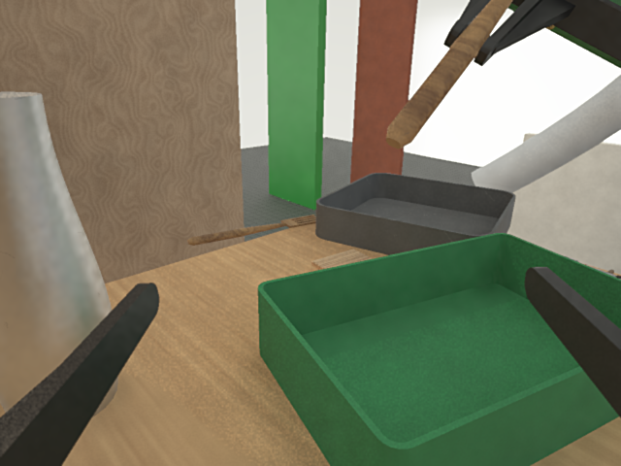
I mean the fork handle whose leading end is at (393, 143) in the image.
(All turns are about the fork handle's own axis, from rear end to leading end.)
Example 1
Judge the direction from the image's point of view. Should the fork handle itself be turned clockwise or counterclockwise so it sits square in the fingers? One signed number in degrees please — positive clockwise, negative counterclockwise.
14

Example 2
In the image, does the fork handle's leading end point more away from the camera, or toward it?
toward

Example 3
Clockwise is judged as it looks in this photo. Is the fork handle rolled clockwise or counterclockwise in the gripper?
counterclockwise

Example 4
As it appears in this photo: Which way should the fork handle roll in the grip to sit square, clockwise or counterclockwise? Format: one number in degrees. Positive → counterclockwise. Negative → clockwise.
-14
